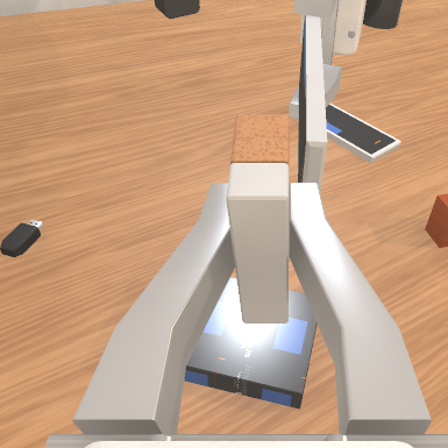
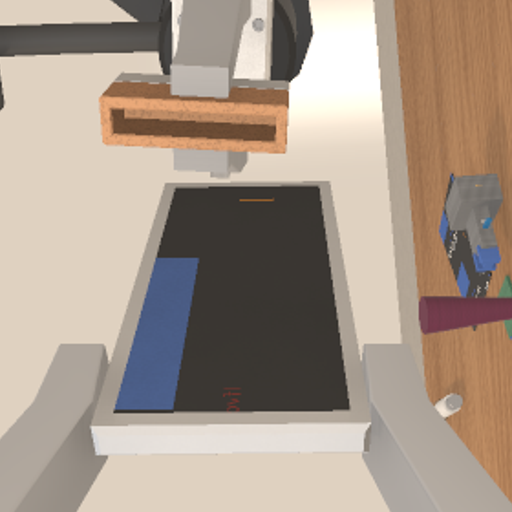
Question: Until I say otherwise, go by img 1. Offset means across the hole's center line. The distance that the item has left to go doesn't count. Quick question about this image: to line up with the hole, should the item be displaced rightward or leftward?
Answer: It should be displaced leftward.

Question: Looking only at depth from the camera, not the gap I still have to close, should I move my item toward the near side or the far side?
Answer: Toward the near side.

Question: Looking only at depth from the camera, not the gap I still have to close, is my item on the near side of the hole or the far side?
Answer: It's on the far side.

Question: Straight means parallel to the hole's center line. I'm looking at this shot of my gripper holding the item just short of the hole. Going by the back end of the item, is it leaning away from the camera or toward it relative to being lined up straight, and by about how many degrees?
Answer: Away from the camera, 2°

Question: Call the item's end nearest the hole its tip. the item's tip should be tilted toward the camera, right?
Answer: no
